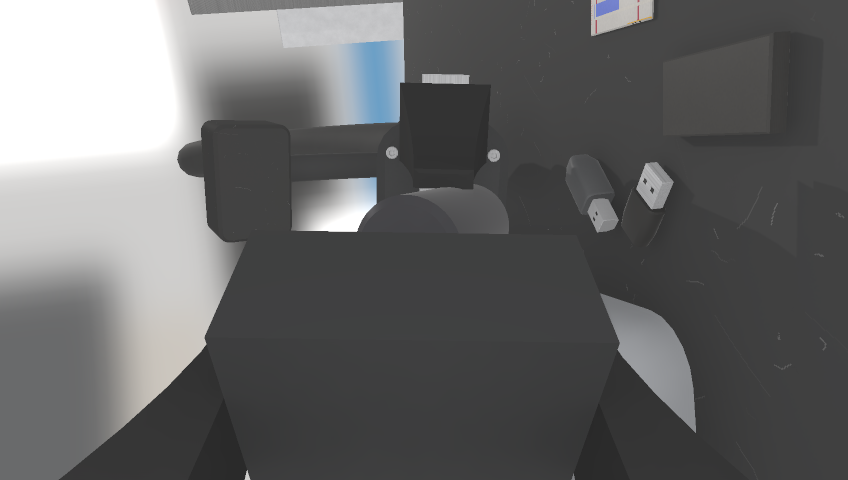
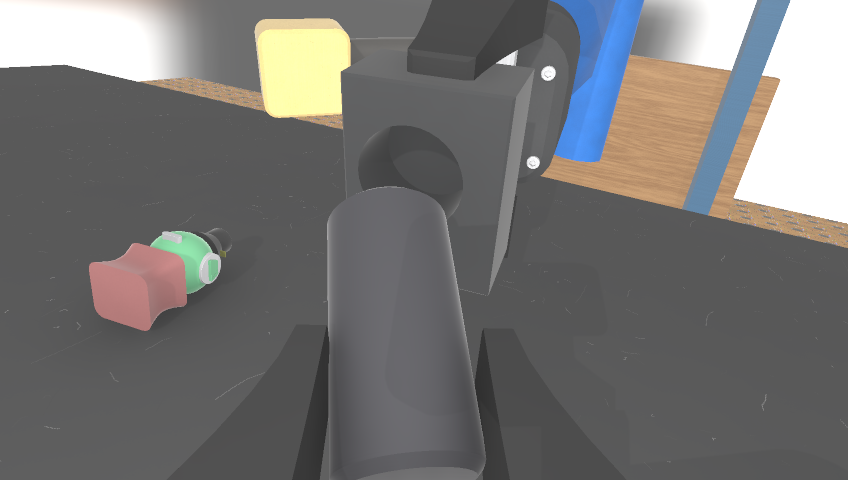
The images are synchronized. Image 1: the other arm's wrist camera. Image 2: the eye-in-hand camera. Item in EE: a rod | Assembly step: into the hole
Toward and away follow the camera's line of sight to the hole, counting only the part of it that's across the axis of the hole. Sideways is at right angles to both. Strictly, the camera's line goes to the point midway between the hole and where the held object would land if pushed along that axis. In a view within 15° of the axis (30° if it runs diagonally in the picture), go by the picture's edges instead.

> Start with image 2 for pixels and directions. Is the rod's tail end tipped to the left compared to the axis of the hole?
No
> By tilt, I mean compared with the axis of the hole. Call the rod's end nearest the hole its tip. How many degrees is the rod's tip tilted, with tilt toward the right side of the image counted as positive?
-33°
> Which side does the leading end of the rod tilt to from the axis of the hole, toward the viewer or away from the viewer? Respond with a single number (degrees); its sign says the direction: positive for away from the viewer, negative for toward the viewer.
-5
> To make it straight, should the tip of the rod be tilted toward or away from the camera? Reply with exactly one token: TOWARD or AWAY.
AWAY
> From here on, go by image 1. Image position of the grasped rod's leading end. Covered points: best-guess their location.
(403, 254)
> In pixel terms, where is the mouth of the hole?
(396, 308)
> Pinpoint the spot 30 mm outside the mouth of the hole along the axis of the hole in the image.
(400, 225)
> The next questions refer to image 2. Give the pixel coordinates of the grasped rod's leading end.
(386, 220)
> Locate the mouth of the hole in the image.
(409, 179)
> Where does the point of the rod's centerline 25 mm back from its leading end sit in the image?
(394, 312)
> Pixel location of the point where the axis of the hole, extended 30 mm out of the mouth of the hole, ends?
(362, 234)
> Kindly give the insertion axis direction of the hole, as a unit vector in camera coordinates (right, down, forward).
[0.33, -0.52, 0.79]
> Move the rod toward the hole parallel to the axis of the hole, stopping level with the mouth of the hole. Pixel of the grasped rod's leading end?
(415, 184)
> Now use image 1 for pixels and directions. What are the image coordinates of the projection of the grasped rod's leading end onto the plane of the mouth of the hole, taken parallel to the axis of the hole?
(401, 314)
